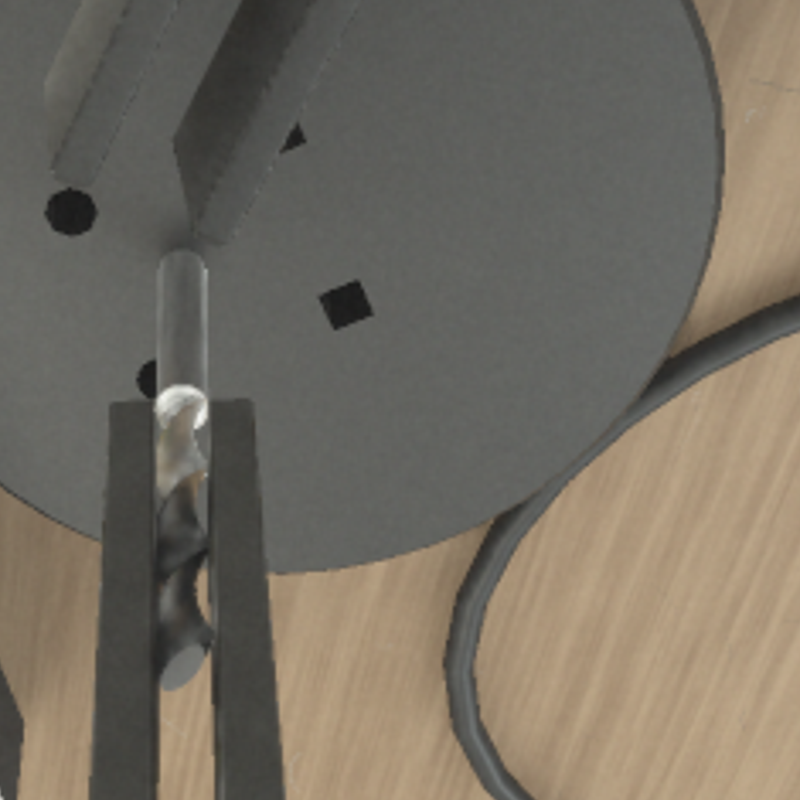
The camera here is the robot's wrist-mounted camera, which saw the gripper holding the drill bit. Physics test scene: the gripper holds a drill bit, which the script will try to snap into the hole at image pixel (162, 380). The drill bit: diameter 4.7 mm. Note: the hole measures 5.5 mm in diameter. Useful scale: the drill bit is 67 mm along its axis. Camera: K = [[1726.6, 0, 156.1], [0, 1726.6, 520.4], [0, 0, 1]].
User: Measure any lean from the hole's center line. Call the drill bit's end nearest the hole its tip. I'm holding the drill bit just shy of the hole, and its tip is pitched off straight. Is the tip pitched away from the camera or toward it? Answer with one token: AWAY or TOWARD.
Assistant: AWAY
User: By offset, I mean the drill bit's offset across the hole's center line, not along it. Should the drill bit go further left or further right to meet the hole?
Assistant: left
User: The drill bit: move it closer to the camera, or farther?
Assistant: Farther
